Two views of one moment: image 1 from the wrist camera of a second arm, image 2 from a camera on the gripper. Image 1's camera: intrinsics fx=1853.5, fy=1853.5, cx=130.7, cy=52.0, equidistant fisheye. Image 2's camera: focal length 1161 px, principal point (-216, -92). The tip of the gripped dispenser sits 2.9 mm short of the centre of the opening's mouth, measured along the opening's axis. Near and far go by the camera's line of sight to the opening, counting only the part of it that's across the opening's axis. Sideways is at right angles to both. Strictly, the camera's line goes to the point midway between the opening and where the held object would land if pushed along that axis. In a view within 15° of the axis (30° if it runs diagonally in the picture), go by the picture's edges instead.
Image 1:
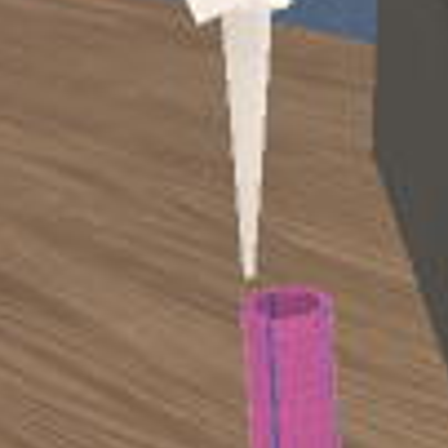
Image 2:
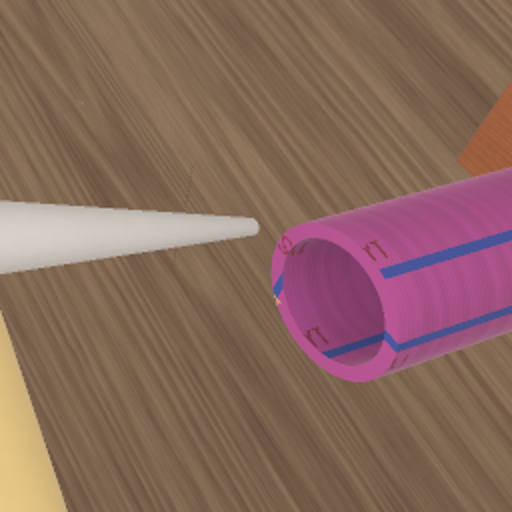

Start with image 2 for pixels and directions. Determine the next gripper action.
Swing the gripped dispenser's tail end 8.3° down in the image and 6.9° farther from the camera, pivoting on its tip. Shift the gripped dispenser 9.2 mm down in the image and 3.5 mm closer to the camera. Then slide it straight in.
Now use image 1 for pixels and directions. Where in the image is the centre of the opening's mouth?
(285, 304)
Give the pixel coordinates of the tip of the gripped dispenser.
(248, 276)
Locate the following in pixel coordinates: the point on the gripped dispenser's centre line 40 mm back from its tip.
(247, 57)
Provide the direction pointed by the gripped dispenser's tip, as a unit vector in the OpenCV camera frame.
[0.02, 1.00, 0.09]
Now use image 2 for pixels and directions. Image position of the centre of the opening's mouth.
(331, 301)
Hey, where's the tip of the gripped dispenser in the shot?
(252, 226)
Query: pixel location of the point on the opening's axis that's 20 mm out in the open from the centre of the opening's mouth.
(180, 347)
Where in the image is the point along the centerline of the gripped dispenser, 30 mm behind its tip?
(27, 235)
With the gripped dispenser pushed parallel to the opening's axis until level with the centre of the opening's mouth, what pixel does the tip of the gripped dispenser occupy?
(272, 221)
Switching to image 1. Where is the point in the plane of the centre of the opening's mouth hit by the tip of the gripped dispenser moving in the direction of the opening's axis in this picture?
(250, 290)
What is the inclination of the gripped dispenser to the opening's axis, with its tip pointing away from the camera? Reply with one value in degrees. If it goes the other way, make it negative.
-10.0
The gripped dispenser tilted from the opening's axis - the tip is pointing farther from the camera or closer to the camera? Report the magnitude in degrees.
Closer, 10.0°
